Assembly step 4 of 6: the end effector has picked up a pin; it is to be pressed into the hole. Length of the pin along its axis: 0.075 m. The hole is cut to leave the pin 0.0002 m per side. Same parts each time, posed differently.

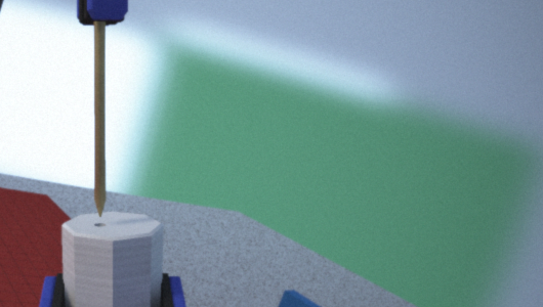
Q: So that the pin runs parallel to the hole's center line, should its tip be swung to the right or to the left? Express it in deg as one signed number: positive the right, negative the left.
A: 0

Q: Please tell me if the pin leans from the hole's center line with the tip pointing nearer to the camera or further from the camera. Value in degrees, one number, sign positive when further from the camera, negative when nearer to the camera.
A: 0

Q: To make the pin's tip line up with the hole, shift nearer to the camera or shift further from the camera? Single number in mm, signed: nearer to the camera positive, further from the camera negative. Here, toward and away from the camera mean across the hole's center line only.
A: 0.0
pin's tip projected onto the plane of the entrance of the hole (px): [100, 224]

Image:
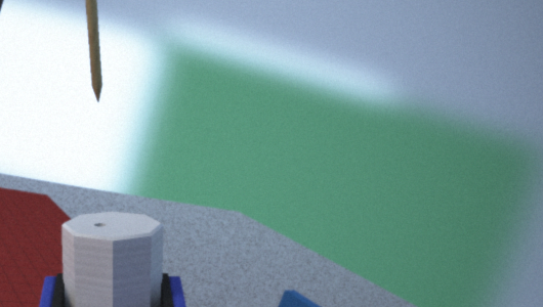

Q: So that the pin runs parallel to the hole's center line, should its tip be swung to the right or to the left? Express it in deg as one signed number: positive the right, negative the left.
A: -4

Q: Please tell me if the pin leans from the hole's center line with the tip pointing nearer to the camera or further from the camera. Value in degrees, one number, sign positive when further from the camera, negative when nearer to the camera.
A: 1

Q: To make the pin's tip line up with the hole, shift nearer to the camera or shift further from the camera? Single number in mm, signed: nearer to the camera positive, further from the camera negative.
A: 1.6
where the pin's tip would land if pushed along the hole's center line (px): [98, 223]

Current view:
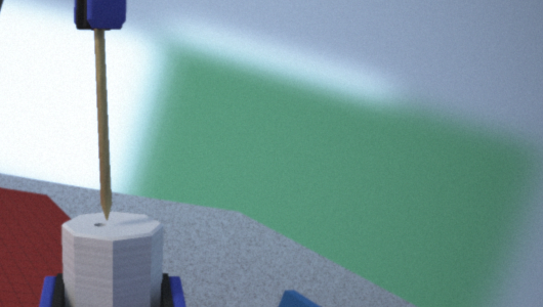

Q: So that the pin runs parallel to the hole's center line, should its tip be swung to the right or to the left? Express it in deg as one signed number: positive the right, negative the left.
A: -2

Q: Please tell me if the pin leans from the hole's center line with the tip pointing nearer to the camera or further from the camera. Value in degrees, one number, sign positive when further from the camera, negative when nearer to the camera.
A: -7

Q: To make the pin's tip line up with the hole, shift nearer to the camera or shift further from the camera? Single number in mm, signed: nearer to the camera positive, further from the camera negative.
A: -1.1
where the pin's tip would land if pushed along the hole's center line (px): [106, 226]
